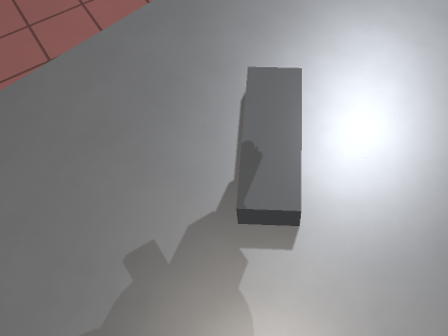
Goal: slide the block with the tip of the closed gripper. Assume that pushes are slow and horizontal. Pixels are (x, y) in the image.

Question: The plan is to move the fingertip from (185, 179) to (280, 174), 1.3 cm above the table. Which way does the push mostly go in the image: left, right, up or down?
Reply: right

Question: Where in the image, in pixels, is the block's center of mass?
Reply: (271, 140)

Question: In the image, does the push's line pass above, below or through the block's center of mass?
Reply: Below it

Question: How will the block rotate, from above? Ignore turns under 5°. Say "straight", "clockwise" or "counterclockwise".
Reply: counterclockwise
